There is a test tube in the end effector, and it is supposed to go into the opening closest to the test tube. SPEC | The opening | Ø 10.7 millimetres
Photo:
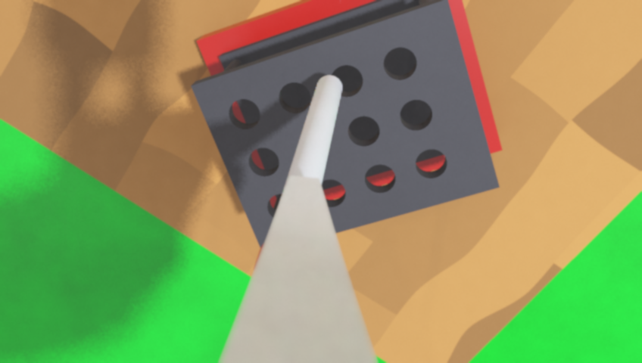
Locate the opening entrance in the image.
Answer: x=346, y=81
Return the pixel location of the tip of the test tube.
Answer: x=329, y=86
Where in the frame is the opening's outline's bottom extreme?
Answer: x=346, y=97
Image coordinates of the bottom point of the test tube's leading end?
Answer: x=329, y=97
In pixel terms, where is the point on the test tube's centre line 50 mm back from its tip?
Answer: x=311, y=155
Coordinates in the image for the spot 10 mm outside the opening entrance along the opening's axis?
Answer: x=345, y=89
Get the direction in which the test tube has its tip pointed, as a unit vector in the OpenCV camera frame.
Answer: [0.10, -0.47, 0.88]
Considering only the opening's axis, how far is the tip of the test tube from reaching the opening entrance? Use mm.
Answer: Can't tell exactly when looking along the axis: probably 1 to 24 mm. A look from the side would help.
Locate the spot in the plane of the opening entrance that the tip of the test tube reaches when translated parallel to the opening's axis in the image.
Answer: x=331, y=77
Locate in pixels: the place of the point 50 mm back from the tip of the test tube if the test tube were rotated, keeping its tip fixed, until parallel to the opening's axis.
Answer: x=317, y=139
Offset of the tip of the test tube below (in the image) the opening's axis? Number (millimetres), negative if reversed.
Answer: -1
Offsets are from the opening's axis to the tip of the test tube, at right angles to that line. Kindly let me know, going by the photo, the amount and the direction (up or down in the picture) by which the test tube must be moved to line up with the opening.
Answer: Down, 1 mm
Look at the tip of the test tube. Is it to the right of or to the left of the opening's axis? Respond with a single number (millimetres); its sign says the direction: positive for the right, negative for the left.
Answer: -5
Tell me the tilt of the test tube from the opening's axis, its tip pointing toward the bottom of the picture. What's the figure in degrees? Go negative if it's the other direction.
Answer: -5
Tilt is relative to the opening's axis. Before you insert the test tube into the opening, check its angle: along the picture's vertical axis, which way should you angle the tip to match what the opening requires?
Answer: Down
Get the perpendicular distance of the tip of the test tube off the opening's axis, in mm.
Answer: 5 mm
